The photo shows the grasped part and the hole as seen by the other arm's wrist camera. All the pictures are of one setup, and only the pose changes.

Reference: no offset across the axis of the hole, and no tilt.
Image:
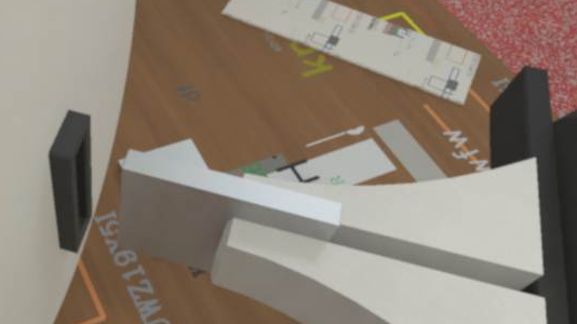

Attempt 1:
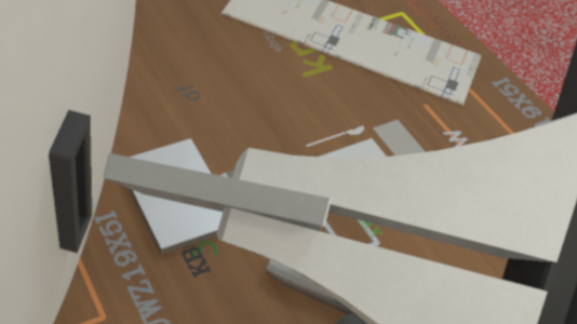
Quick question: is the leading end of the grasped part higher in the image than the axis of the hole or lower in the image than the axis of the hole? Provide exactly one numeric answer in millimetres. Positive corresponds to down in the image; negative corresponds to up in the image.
-6
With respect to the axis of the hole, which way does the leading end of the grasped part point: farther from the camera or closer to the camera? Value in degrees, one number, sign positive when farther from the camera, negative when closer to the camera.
+10
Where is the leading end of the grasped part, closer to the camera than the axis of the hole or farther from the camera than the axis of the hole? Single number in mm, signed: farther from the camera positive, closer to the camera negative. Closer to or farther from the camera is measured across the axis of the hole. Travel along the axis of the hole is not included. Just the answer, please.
+2
